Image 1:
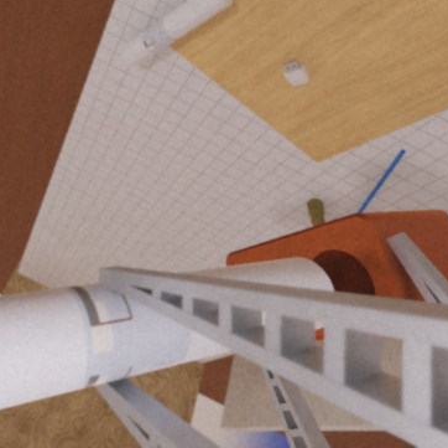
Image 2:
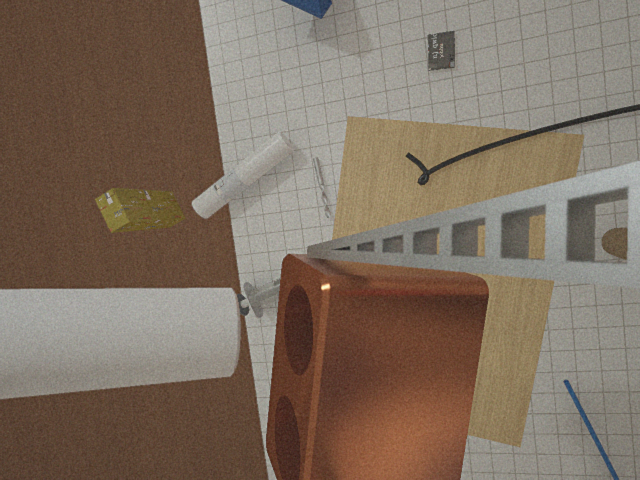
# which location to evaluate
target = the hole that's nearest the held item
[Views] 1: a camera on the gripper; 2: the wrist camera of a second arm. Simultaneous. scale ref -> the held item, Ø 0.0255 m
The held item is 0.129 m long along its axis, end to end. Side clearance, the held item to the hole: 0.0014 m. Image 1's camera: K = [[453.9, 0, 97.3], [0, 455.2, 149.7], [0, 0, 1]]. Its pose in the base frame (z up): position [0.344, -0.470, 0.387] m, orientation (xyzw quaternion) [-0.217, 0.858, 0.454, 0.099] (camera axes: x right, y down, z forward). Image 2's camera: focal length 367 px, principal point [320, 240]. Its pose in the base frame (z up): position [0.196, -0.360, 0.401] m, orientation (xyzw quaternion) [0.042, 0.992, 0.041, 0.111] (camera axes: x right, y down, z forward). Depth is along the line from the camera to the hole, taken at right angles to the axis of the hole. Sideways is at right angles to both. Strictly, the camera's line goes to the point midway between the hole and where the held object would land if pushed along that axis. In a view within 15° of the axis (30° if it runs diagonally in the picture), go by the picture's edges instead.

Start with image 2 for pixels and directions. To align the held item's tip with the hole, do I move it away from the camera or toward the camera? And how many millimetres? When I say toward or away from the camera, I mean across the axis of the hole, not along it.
0 mm
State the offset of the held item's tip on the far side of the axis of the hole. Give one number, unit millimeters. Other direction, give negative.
0
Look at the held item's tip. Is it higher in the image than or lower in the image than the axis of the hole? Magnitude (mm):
0 mm
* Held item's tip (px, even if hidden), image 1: [305, 292]
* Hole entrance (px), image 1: [338, 286]
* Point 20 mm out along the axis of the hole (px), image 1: [305, 292]
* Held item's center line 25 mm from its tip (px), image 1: [257, 301]
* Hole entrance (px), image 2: [297, 328]
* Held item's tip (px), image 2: [232, 330]
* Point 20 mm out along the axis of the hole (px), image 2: [233, 331]
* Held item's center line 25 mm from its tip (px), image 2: [140, 335]
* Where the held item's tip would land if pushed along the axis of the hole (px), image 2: [297, 328]
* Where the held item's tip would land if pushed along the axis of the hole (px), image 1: [339, 286]
